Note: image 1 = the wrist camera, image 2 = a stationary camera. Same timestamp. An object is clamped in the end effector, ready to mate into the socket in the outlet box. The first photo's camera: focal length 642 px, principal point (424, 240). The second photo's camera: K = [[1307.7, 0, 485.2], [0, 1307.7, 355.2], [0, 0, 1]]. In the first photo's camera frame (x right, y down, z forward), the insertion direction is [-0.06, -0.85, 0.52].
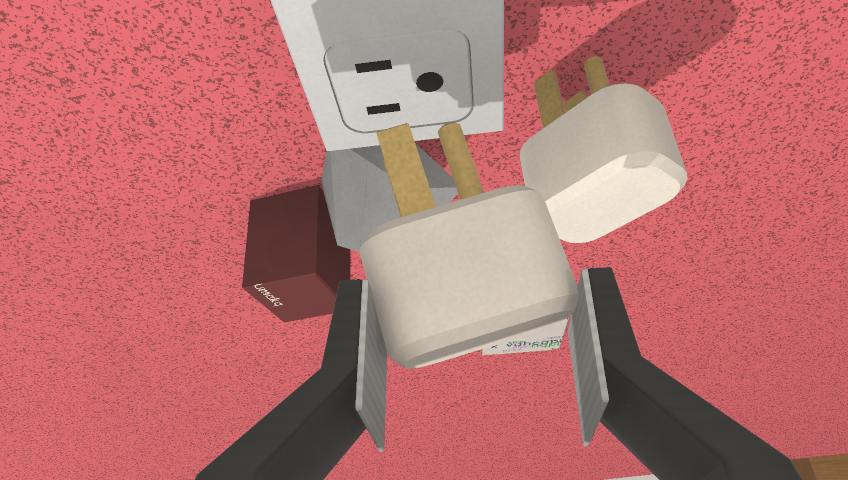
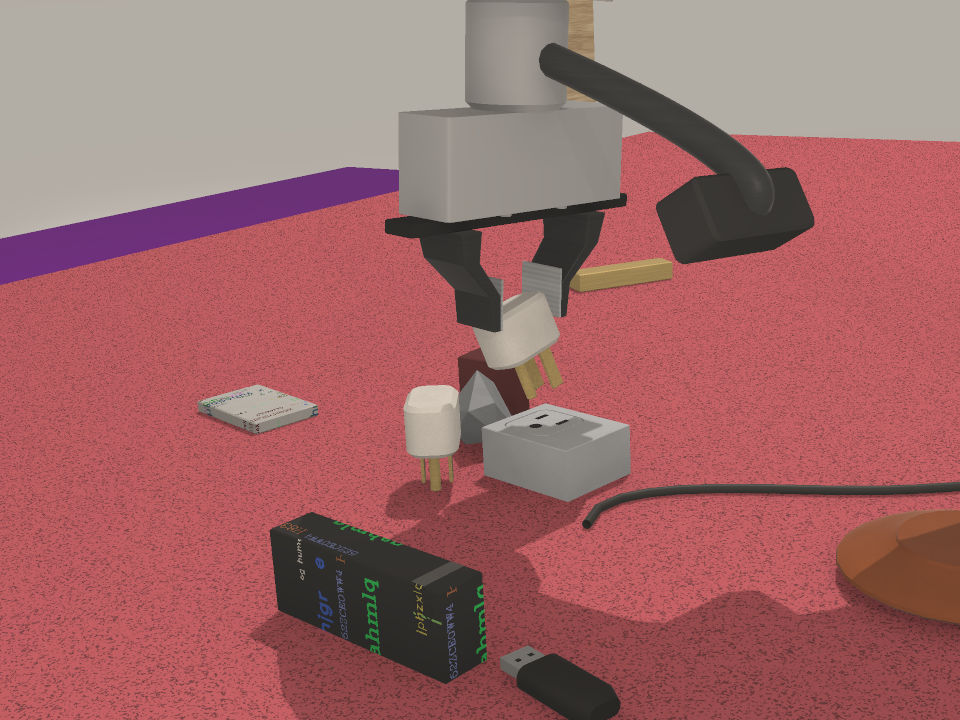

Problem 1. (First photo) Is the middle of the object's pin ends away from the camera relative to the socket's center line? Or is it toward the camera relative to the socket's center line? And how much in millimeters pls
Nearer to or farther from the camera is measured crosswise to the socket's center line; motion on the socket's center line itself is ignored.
toward, 1.9 mm

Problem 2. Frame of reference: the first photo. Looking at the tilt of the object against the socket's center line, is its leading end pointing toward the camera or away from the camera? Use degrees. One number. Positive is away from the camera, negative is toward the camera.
-13.8
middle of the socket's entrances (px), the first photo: (402, 85)
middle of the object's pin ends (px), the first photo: (420, 135)
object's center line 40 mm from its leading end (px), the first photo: (483, 327)
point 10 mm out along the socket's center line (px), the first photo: (404, 121)
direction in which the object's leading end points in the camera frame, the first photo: [-0.29, -0.91, 0.29]
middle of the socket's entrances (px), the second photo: (544, 422)
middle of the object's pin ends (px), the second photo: (541, 391)
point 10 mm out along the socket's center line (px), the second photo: (543, 401)
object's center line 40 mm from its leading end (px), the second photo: (508, 311)
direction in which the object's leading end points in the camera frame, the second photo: [0.37, 0.90, 0.23]
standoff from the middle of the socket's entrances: 15.8 mm
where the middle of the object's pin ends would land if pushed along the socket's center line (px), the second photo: (542, 425)
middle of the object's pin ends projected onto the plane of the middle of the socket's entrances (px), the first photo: (415, 78)

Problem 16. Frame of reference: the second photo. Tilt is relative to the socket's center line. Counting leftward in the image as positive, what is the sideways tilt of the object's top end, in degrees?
18.7°

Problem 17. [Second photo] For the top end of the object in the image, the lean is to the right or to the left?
left

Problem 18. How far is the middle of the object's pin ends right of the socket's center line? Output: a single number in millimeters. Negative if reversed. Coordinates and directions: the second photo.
-0.9

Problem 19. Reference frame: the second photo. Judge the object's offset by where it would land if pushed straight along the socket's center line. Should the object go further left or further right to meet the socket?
right
